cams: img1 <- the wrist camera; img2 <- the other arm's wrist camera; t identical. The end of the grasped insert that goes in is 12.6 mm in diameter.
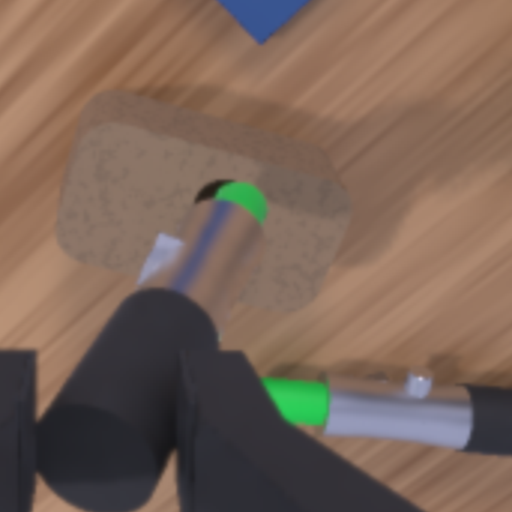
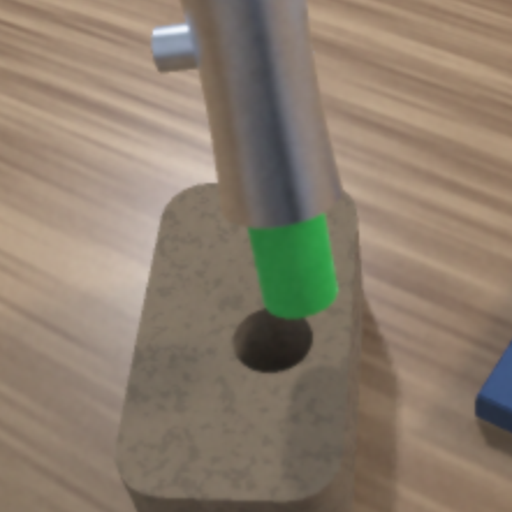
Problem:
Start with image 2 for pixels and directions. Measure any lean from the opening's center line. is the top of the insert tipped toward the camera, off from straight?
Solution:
no
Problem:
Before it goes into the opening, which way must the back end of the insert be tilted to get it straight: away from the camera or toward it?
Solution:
The back end must be tilted 20° toward the camera.
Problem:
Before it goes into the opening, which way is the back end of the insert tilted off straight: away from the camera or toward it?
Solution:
The back end is tilted 20° away from the camera.
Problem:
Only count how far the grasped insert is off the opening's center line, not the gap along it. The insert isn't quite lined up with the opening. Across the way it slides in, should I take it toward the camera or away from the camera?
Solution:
away
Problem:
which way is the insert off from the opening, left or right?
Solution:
right
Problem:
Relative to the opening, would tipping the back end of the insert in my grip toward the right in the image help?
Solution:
Yes
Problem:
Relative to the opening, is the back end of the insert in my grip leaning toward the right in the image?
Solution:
No
